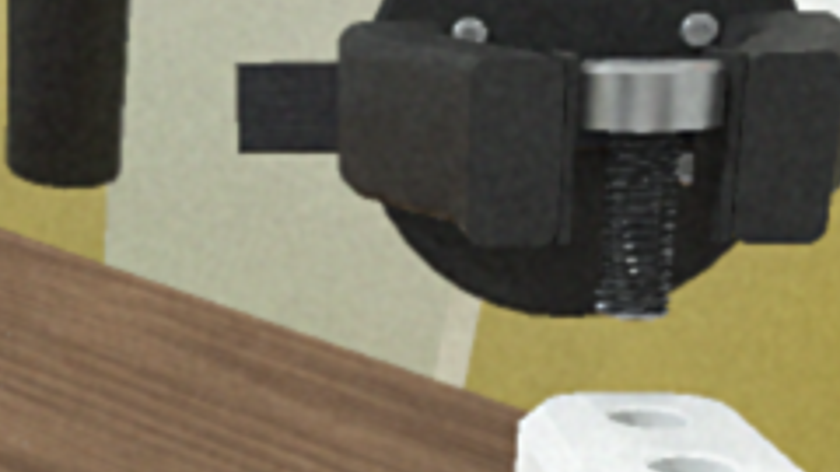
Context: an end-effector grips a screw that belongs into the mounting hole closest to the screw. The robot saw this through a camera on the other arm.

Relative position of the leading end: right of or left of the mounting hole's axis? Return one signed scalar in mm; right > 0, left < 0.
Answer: -3
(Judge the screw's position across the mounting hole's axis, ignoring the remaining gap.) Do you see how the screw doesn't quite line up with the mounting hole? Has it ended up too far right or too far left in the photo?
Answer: It's ended up too far left.
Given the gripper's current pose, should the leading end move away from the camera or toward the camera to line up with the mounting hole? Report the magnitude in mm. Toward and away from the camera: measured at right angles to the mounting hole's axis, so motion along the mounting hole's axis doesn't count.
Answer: 2 mm toward
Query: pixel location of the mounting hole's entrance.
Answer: (648, 416)
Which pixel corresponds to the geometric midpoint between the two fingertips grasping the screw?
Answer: (649, 152)
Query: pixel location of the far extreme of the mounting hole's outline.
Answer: (649, 406)
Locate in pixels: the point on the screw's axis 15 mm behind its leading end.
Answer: (642, 171)
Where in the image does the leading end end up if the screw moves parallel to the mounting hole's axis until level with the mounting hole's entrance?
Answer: (623, 409)
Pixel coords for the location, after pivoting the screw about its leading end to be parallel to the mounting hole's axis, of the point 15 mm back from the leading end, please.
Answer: (645, 171)
